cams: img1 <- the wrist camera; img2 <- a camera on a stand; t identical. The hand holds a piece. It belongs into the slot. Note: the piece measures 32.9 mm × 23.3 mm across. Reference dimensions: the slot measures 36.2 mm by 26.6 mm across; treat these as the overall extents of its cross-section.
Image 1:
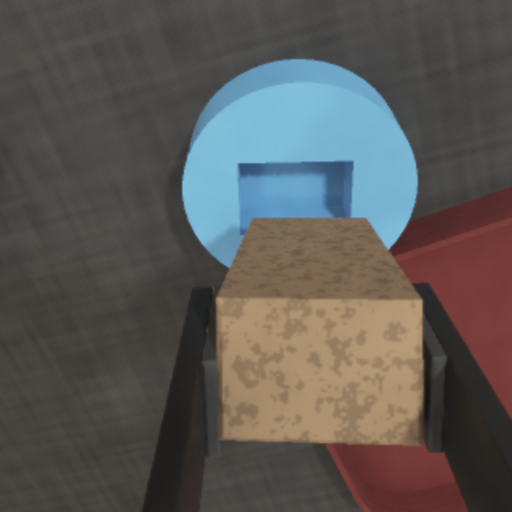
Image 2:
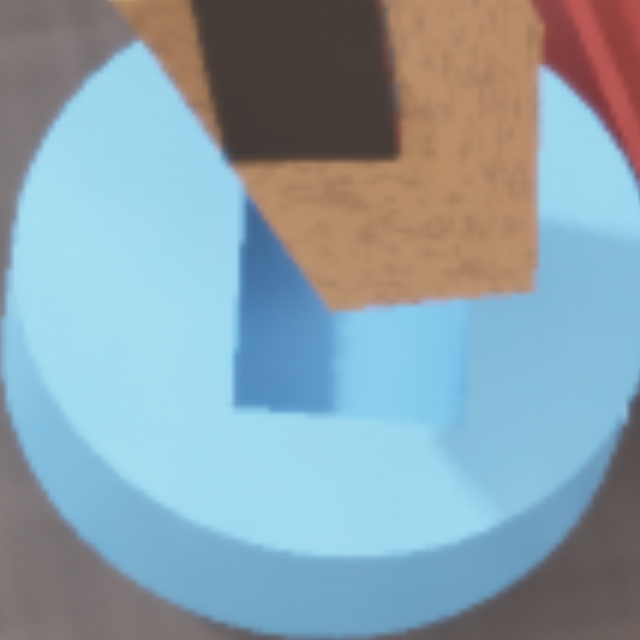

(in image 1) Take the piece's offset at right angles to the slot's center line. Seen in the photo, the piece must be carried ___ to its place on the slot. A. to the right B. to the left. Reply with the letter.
B
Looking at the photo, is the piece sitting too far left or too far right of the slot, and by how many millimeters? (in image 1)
Too far right, 2 mm
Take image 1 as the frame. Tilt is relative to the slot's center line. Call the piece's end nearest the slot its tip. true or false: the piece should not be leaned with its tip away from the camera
true
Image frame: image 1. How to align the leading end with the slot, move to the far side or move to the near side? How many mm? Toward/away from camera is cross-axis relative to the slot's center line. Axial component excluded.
Near side, 7 mm
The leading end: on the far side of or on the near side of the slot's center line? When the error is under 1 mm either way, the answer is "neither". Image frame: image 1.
Far side
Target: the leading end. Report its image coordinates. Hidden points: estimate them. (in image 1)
(309, 256)
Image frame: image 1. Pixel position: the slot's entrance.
(295, 199)
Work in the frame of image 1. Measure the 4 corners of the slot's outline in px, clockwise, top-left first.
(237, 163), (353, 160), (350, 232), (240, 235)
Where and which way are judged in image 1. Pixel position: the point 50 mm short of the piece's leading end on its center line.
(314, 313)
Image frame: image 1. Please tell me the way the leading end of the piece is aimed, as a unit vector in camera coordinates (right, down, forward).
[0.07, -0.02, 1.00]
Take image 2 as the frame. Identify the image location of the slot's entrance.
(353, 278)
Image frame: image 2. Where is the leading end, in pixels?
(439, 172)
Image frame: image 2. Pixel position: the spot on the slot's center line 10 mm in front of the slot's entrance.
(364, 236)
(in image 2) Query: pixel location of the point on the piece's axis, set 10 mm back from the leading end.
(415, 133)
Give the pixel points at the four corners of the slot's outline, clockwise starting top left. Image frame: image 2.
(246, 134), (473, 152), (463, 426), (231, 408)
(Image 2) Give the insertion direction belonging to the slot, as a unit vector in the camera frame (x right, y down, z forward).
[0.01, 0.39, 0.92]
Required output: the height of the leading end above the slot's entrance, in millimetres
21 mm
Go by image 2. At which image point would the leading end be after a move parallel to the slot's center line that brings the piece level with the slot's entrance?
(415, 262)
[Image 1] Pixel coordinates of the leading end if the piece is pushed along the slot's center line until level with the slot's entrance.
(303, 217)
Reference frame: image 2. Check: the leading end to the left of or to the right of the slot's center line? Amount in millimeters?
Right, 6 mm
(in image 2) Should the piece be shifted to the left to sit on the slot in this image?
Yes
